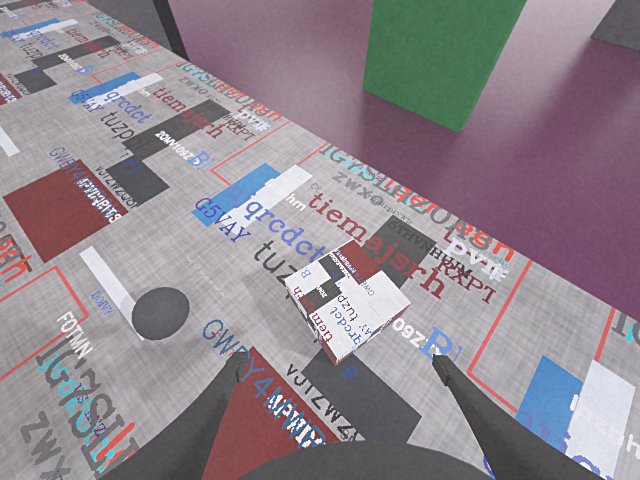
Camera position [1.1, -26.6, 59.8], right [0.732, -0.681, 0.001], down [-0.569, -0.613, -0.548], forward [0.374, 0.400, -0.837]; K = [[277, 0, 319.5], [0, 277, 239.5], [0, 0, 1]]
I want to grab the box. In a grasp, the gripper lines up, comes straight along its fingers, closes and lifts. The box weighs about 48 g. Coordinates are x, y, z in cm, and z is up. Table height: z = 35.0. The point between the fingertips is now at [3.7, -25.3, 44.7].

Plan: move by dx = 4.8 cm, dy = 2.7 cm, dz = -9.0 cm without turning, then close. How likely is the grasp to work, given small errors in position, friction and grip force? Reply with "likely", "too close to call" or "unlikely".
too close to call

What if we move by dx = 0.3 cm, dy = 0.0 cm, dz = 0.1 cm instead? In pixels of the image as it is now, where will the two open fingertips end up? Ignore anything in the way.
[253, 351] and [436, 354]

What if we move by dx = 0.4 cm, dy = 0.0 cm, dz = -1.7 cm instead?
[261, 356] and [426, 359]

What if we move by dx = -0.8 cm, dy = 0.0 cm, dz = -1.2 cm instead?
[240, 371] and [415, 375]

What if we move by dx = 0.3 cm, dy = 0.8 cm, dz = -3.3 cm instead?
[256, 352] and [406, 355]

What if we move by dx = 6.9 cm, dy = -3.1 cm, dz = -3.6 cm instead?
[371, 327] and [513, 330]

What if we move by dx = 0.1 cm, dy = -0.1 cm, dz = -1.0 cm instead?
[254, 359] and [427, 362]

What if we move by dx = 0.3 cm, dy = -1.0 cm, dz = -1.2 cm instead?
[267, 370] and [442, 373]

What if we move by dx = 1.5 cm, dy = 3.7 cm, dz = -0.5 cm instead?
[235, 290] and [392, 293]
